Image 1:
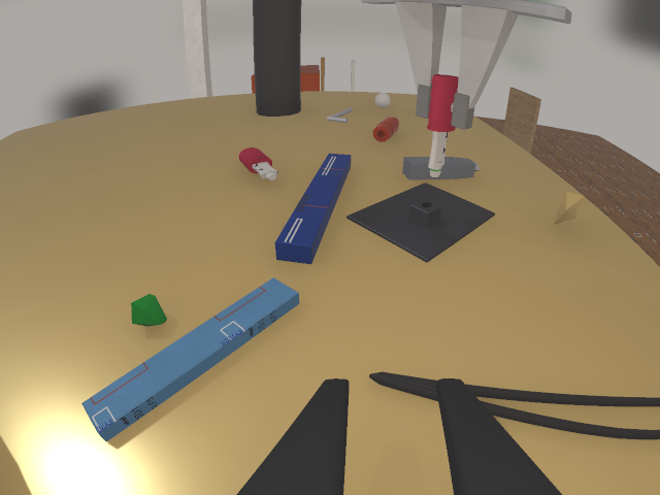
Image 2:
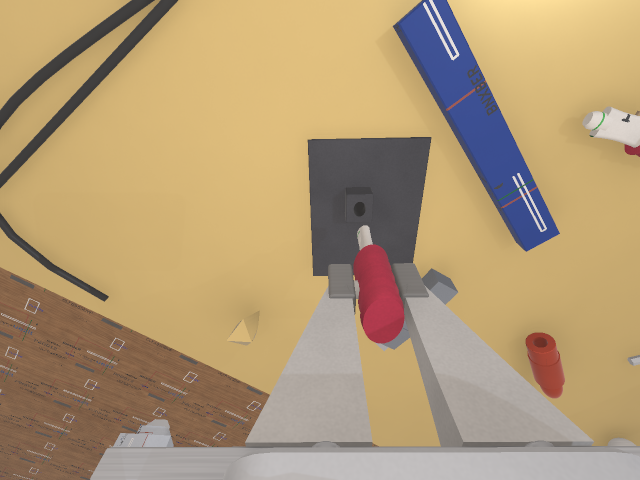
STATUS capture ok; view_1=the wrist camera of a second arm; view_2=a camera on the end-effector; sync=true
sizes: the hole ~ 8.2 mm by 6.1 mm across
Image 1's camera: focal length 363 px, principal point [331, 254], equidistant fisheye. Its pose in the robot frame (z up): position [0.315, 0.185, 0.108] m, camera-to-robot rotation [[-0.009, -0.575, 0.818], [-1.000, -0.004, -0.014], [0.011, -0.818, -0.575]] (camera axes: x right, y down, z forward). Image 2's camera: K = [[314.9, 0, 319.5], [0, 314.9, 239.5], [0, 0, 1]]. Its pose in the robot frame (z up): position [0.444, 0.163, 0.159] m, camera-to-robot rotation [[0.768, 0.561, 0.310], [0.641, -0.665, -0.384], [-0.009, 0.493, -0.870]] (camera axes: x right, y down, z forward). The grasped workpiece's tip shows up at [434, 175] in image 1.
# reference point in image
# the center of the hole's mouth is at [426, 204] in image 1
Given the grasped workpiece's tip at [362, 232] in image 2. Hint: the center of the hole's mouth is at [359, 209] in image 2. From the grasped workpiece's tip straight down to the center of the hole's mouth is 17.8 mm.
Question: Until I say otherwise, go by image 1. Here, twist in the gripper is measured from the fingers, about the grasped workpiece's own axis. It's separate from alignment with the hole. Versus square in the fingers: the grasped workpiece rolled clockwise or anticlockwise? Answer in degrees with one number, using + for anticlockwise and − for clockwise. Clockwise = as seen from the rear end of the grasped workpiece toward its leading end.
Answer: 0
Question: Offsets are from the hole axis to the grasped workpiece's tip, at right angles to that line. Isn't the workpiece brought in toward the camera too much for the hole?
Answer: No
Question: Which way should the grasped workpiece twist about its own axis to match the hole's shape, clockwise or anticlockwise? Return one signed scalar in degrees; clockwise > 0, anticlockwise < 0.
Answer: 0
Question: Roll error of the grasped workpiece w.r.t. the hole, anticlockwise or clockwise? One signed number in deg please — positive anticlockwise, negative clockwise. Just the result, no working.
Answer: 0
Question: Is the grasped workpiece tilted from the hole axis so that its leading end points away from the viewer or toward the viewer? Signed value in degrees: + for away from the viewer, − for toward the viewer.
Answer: 0
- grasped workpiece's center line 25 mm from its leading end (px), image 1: [440, 134]
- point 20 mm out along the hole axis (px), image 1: [431, 173]
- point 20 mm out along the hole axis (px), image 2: [364, 227]
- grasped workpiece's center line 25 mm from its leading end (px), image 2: [369, 262]
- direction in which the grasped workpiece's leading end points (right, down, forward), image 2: [0.01, -0.49, 0.87]
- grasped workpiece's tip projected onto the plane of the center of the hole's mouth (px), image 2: [359, 215]
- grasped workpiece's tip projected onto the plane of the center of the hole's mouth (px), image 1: [430, 203]
